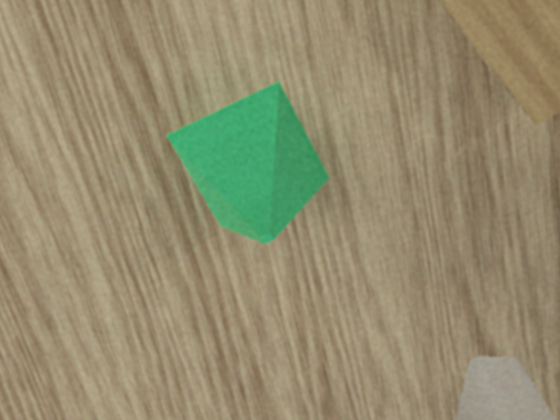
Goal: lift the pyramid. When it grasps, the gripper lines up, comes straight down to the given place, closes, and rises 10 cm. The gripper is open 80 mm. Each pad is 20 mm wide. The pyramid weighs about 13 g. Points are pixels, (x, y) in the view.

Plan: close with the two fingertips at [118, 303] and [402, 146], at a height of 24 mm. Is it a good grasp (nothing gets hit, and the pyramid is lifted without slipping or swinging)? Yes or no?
Yes
